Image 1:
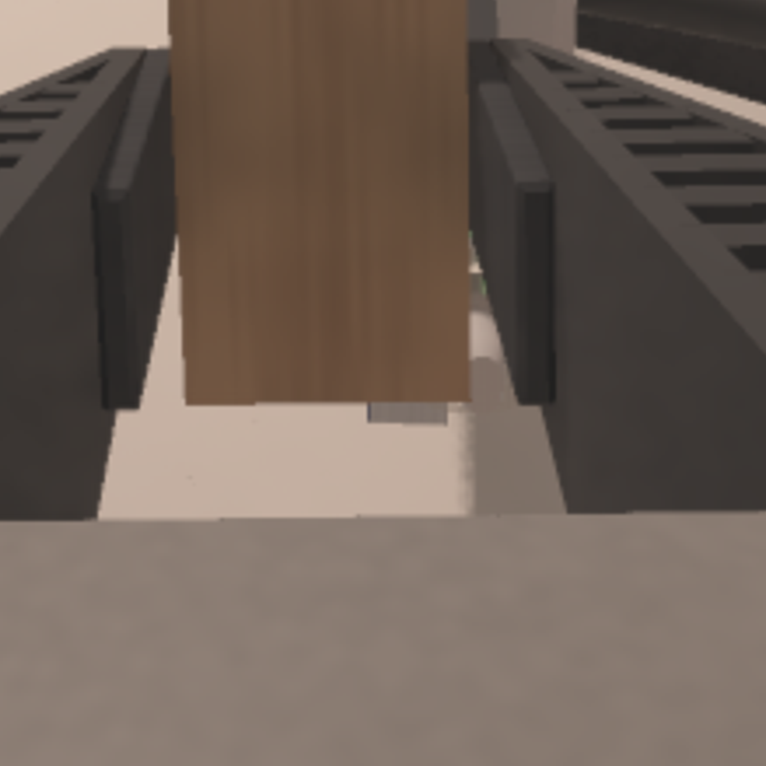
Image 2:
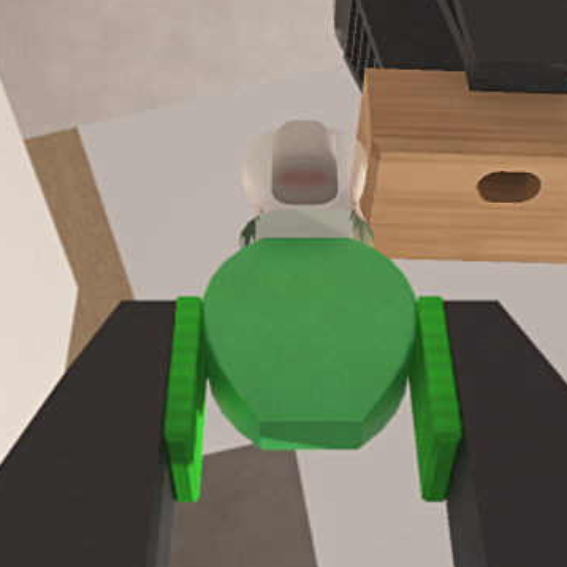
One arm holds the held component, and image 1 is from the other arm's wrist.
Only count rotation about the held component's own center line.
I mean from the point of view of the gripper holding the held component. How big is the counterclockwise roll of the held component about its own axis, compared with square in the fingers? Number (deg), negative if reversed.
0

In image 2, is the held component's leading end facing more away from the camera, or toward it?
Away

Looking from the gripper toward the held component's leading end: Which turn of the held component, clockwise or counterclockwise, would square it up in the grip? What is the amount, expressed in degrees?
0 degrees

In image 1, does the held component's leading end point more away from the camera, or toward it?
Toward
